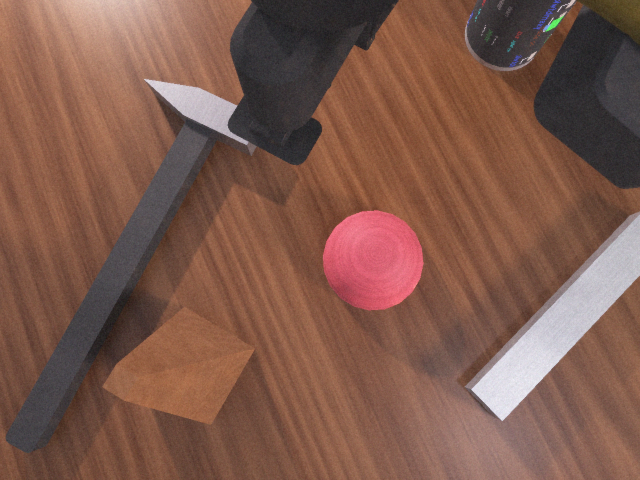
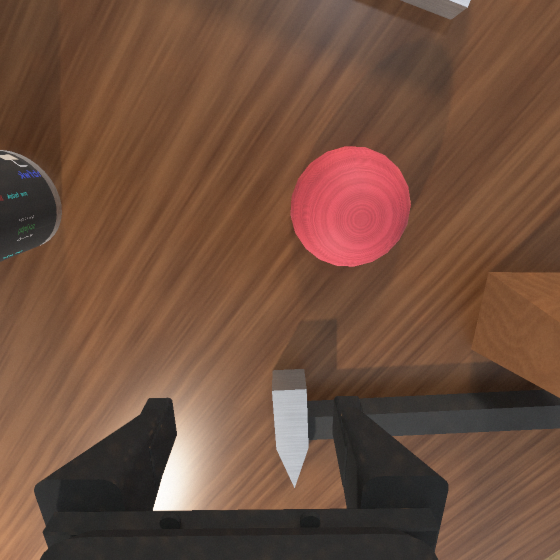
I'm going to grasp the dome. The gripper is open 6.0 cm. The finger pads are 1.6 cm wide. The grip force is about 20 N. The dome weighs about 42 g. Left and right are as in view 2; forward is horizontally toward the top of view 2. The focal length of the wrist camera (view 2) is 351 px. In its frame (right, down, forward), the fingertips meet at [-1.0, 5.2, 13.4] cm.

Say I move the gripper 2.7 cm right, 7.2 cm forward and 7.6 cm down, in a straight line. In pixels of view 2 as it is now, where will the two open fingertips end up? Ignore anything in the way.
[254, 197] and [371, 196]

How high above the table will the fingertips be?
1.3 cm

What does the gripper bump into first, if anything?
The dome

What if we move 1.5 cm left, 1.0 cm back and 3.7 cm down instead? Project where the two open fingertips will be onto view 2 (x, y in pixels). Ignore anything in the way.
[167, 379] and [290, 378]

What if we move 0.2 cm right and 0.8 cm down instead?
[184, 403] and [334, 401]

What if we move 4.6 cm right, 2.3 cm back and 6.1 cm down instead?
[290, 371] and [396, 370]

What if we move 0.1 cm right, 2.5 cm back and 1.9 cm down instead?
[195, 430] and [327, 429]
